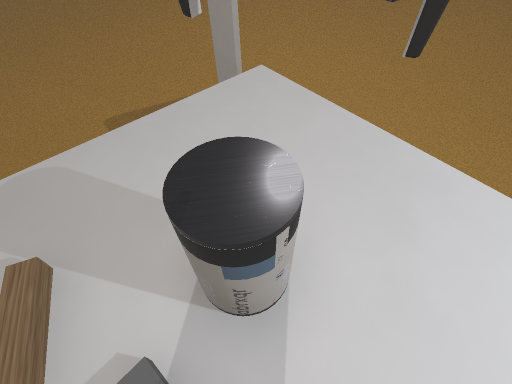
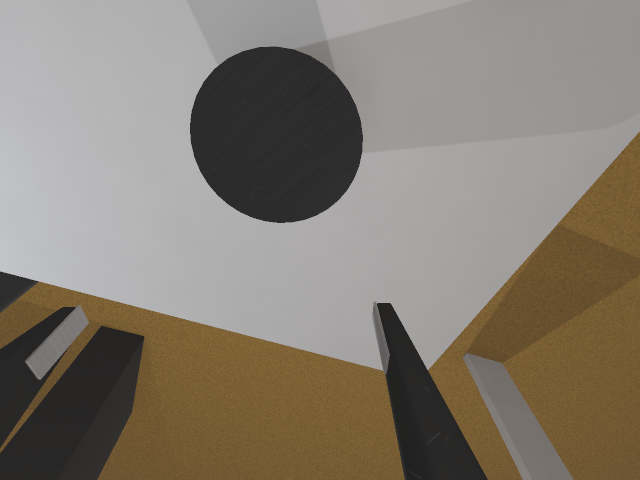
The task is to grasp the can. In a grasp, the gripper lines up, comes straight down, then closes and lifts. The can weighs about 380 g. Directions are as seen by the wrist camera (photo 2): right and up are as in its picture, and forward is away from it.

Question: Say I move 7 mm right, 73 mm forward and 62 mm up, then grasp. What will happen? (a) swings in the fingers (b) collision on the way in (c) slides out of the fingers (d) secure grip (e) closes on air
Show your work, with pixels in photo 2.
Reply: Open fingertips: (198, 169) and (362, 168)
Their height above the table: 78 mm
Way in: clear.
The fingers overlap it by 32 mm from their tips.
Width at the pads: 67 mm
Once gripped, the pads press on it about 20° from head-on.
Weight: about 380 g
Center of mass: (287, 123), 19 mm horizontally from the middle of where it's gripped
The pads can hold that.
Answer: d

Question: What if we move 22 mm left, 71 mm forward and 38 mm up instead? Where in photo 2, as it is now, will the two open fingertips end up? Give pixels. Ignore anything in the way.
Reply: (143, 213) and (310, 212)

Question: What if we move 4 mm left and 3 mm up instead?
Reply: (71, 304) and (359, 300)

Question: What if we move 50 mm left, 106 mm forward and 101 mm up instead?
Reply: (132, 122) and (270, 121)

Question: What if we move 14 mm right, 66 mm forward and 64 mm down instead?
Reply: (206, 405) and (378, 402)

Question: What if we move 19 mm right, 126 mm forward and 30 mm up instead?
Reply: (243, 231) and (369, 229)

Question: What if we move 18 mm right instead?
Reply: (142, 315) and (430, 311)

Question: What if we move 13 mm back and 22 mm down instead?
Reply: (50, 404) and (380, 398)
